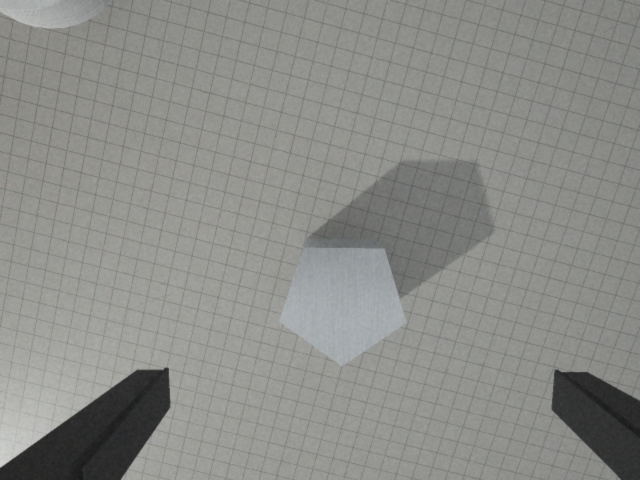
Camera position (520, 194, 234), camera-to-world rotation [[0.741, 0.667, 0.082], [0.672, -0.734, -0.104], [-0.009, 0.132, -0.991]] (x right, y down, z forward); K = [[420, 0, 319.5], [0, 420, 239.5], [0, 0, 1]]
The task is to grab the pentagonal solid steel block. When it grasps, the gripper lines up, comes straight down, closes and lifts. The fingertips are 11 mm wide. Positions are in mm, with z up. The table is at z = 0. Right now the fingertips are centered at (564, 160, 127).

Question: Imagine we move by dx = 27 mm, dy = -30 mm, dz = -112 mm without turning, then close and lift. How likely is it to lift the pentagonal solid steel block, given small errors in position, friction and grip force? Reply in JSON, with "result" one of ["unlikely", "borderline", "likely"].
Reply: {"result": "unlikely"}
